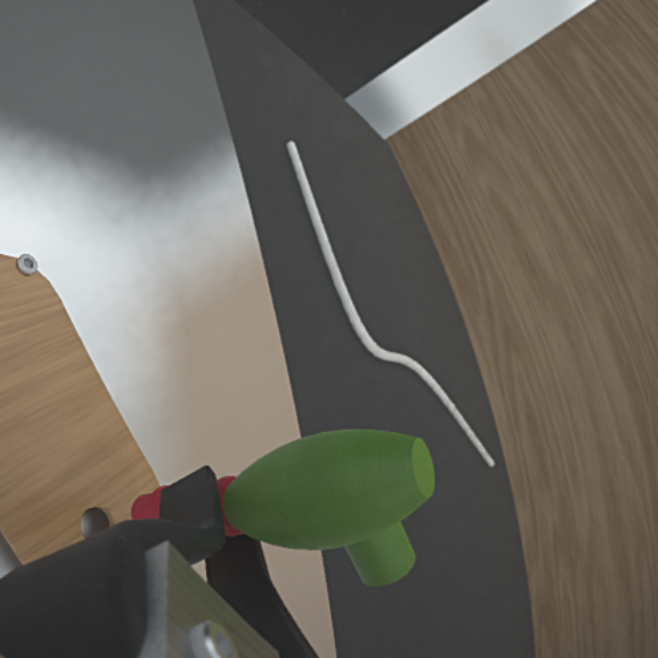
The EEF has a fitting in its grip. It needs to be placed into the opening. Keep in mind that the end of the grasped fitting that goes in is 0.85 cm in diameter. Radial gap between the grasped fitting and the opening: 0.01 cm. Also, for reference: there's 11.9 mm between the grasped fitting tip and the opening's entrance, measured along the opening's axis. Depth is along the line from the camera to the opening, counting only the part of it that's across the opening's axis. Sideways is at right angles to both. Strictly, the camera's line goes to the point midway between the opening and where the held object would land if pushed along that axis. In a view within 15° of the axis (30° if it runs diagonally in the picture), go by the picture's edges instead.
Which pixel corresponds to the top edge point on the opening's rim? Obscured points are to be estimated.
[98, 506]
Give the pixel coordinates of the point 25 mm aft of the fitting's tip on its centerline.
[240, 504]
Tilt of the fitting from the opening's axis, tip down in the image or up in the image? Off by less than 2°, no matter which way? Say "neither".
neither
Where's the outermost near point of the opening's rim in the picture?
[81, 525]
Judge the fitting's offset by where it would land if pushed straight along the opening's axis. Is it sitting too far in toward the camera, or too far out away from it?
Too far out away from it
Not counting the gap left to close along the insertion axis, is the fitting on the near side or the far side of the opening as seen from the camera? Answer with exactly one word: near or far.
far
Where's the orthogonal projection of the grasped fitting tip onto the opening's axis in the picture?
[132, 525]
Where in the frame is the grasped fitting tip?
[146, 513]
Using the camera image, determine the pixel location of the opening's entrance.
[98, 525]
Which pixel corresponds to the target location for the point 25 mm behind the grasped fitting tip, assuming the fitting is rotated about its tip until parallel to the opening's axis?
[240, 503]
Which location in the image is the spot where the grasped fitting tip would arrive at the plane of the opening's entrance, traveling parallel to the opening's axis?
[112, 515]
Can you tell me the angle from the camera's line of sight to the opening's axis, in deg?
34°
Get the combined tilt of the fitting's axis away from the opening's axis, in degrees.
0°
